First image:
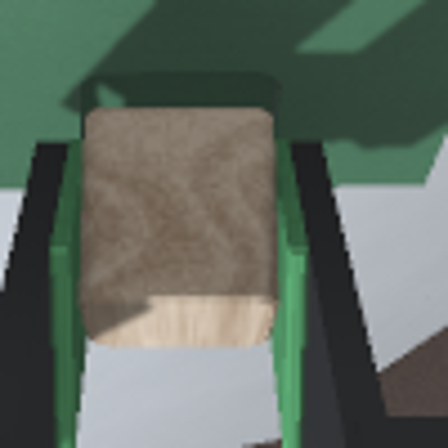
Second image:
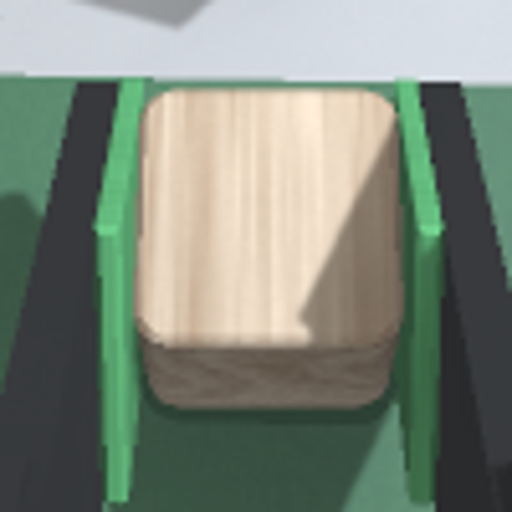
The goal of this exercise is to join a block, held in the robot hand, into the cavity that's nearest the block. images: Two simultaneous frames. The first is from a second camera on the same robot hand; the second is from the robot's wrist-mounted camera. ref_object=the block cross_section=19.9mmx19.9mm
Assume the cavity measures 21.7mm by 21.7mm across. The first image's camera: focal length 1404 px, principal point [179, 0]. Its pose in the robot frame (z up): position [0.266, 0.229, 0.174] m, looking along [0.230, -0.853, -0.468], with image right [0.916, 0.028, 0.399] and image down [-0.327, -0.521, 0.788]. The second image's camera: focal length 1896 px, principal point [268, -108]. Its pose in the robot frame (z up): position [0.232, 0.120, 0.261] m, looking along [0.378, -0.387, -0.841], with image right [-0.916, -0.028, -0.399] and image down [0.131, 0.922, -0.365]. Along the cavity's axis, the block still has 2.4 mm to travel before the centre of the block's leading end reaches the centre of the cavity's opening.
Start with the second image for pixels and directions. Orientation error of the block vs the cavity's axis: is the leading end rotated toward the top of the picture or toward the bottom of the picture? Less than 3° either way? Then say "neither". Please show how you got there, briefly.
Leading end at [268, 288]
20 mm back along its center line: [268, 213]
If it were straight, that would be at [262, 236]
The difference has a component of 23.1 px toward the top of the picture
At about 13.21 px/mm, that's 23.1 / 13.21 = 1.7 mm
Its back end leans asin(1.7 / 20) = 5° that way, so its leading end points toward the bottom of the picture
So: Down
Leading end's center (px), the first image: [179, 138]
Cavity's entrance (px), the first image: [178, 119]
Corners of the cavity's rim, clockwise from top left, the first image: [76, 73], [284, 71], [267, 159], [83, 161]
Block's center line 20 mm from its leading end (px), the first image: [179, 320]
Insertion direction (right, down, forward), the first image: [-0.02, -0.85, 0.52]
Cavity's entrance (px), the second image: [269, 293]
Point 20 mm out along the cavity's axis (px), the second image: [264, 242]
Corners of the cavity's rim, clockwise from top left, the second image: [150, 166], [397, 171], [396, 427], [136, 420]
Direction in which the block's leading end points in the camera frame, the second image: [0.00, 0.47, 0.88]
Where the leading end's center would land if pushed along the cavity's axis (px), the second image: [269, 294]
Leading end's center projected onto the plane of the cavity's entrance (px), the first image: [178, 118]
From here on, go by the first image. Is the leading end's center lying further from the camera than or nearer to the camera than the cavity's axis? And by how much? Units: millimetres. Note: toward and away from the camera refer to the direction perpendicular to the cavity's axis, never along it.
Nearer, 0.1 mm
